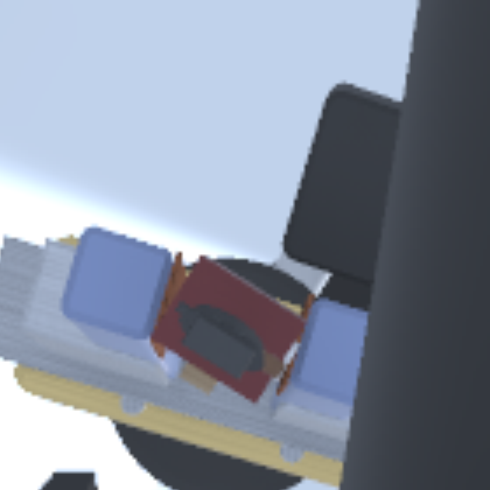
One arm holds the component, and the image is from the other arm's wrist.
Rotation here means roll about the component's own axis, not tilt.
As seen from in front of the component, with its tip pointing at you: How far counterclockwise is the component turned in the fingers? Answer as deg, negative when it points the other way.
-15
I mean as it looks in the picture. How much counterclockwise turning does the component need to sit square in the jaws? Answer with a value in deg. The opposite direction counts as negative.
15
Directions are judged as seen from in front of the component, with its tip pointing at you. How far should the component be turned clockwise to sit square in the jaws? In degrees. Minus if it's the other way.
-15
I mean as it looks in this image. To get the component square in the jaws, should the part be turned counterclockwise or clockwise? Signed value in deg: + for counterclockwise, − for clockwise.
15
